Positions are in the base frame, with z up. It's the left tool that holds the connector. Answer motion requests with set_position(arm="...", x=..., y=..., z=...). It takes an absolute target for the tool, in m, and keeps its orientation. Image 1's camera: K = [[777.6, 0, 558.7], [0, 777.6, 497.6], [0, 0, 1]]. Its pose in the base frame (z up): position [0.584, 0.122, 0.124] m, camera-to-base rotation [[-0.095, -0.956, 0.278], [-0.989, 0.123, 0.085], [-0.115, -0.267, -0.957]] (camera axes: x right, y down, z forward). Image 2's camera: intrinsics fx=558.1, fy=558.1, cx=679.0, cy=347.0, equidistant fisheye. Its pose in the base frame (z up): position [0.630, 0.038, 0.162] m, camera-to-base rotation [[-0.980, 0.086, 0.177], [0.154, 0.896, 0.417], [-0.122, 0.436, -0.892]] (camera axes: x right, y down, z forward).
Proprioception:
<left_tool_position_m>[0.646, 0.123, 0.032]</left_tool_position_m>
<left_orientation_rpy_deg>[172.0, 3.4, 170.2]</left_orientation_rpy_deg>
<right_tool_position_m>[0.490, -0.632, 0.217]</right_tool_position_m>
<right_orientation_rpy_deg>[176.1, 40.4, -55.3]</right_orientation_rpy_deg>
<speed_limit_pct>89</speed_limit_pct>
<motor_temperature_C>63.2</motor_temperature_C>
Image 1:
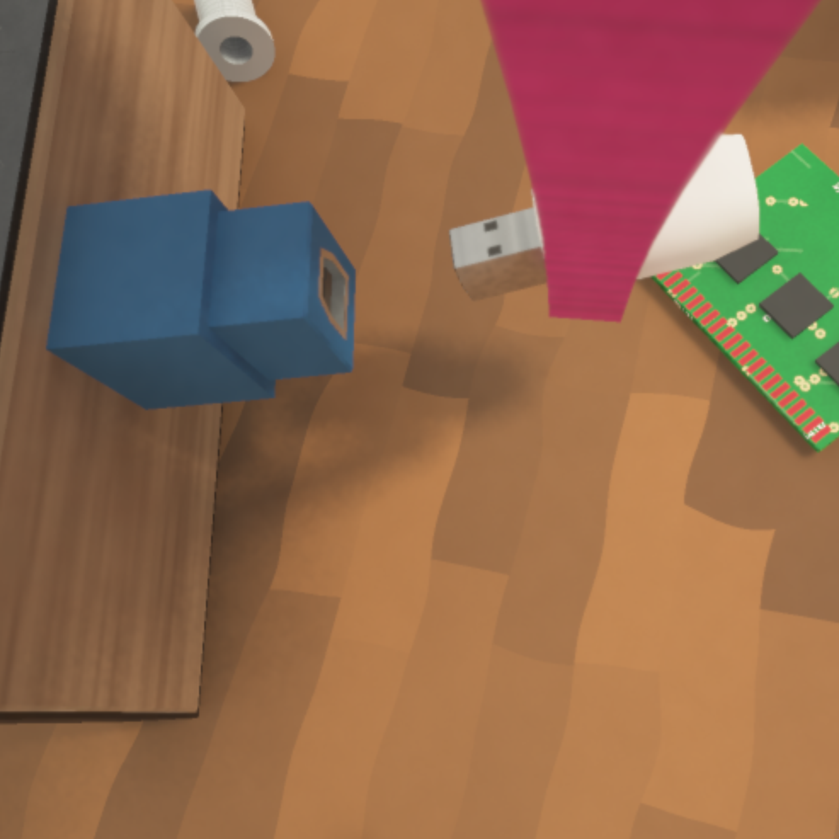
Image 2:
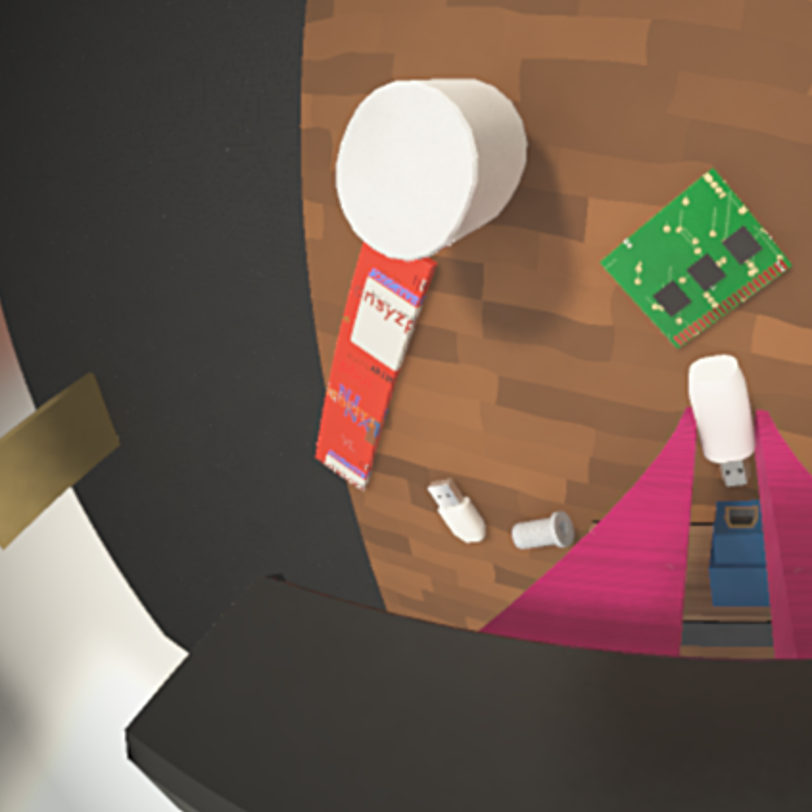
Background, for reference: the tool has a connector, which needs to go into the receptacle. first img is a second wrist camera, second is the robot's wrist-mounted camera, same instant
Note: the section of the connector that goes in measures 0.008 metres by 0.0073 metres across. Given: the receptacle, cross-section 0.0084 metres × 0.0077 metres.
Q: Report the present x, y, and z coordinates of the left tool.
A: [0.646, 0.123, 0.032]
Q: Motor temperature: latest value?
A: 63.2 C
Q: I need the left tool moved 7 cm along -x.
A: set_position(arm="left", x=0.576, y=0.123, z=0.032)
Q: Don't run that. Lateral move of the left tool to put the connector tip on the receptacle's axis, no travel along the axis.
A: set_position(arm="left", x=0.645, y=0.123, z=0.030)
